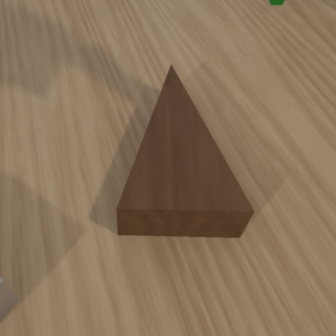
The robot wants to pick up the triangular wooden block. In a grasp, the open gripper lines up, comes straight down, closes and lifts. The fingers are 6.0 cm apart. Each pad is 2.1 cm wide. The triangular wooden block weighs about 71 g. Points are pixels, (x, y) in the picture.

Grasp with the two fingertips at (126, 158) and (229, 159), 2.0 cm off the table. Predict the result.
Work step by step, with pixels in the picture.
Way in: clear.
The fingers overlap it by 0.9 cm from their tips.
Width at the pads: 5.0 cm
Once gripped, the pads press on it about 15° from head-on.
Weight: about 71 g
Center of mass: (176, 164), 0.1 cm horizontally from the middle of where it's gripped
The pads can hold that.
Answer: It's held firmly, and lifts cleanly.
